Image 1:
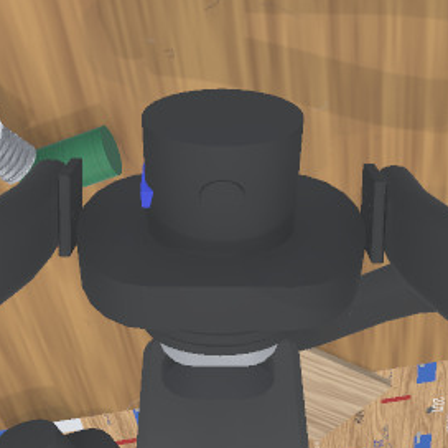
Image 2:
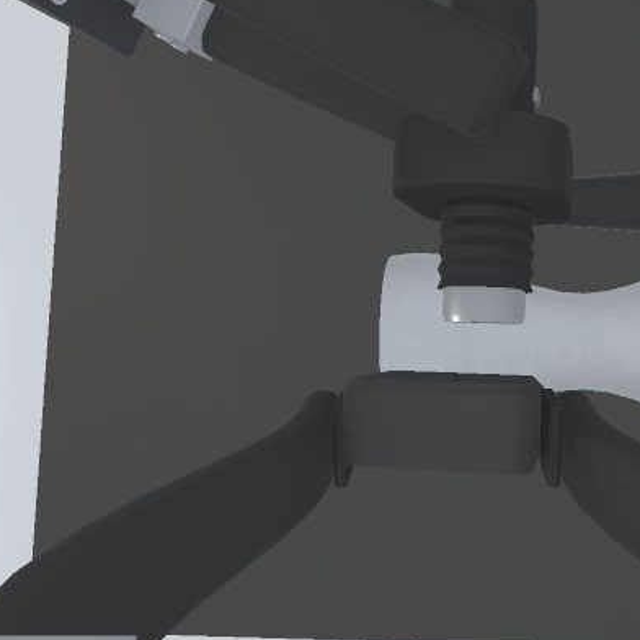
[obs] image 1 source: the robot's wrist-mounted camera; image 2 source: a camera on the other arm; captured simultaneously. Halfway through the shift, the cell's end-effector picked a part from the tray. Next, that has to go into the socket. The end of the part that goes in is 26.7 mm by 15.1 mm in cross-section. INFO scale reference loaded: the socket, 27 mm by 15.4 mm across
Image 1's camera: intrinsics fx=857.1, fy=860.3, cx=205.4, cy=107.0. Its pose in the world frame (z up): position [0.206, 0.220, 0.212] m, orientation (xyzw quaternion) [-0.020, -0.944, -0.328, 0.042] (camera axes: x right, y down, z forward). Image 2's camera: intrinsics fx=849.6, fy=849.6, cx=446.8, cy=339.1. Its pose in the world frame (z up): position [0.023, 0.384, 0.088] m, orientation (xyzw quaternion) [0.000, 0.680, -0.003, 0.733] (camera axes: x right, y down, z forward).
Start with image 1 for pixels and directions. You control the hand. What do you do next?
It's lined up and straight, so guide it straight in.
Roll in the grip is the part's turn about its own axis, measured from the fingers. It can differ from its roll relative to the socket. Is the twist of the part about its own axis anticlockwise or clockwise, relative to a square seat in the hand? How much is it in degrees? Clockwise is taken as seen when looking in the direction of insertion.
anticlockwise, 1.3 deg
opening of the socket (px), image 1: (218, 370)
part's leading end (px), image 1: (218, 339)
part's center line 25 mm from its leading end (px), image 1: (220, 261)
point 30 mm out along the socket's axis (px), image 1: (219, 282)
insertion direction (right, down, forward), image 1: [0.00, 0.80, 0.60]
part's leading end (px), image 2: (484, 322)
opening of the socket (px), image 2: (482, 377)
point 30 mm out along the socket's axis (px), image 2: (487, 228)
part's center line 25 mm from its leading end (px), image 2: (488, 198)
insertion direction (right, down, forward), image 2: [-0.03, 1.00, 0.01]
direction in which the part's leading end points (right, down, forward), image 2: [-0.03, 1.00, 0.01]
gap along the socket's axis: 11 mm
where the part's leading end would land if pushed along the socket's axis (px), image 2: (483, 377)
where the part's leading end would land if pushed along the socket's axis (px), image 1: (218, 369)
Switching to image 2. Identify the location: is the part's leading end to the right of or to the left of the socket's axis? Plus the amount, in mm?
0 mm
